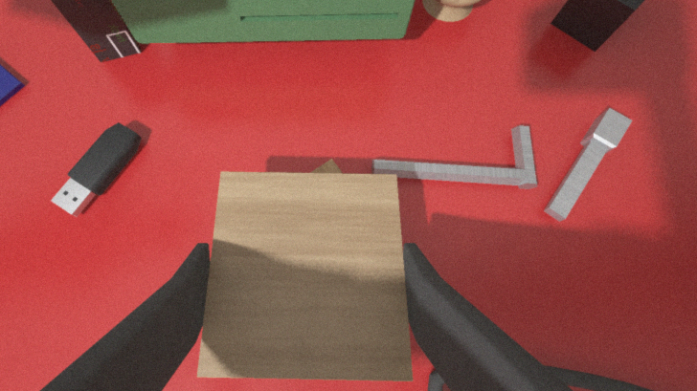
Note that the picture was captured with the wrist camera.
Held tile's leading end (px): (308, 174)
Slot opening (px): (318, 17)
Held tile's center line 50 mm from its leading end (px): (305, 315)
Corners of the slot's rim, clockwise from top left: (239, 16), (398, 13), (397, 18), (241, 21)
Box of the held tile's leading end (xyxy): [221, 171, 395, 176]
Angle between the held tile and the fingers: 50°
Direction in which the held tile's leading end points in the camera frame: [0.02, -0.90, 0.43]
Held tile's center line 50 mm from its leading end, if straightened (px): (308, 316)
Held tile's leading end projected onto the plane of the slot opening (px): (308, 30)

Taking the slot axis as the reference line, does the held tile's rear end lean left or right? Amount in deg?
Left, 1°

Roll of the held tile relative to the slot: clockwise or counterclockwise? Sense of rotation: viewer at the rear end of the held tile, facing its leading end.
Clockwise

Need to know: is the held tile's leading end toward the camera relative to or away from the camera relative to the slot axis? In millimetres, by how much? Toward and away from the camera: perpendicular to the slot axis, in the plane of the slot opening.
Away, 8.2 mm

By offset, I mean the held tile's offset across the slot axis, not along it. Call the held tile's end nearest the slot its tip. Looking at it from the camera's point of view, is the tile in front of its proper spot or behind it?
behind

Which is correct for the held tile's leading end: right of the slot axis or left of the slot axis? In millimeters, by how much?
Left, 4.7 mm

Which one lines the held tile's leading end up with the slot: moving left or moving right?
Right
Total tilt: 3°
